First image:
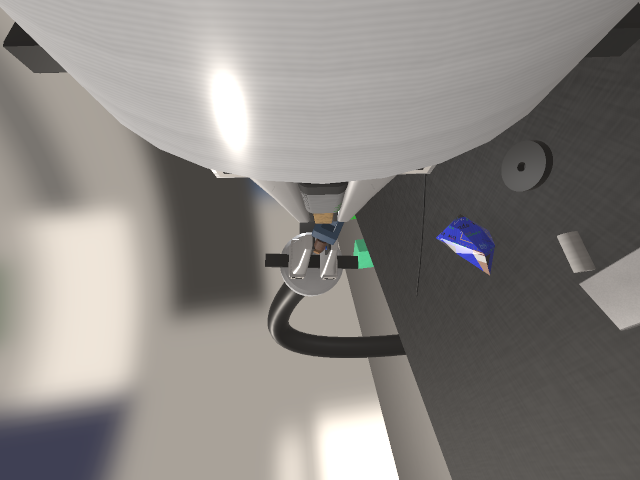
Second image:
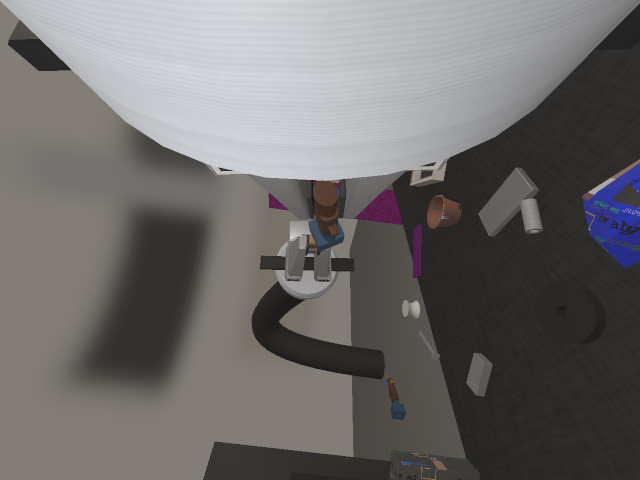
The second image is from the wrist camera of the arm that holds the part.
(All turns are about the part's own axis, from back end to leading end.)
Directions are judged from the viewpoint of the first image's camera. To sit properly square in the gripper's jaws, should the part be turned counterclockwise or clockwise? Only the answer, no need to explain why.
Counterclockwise

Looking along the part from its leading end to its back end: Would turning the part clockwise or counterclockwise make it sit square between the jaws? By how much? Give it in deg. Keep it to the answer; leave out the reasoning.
Counterclockwise, 23 deg

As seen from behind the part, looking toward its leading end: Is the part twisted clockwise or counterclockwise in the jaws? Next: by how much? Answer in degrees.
Counterclockwise, 23 deg

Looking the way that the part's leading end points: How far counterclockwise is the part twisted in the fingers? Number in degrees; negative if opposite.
+23
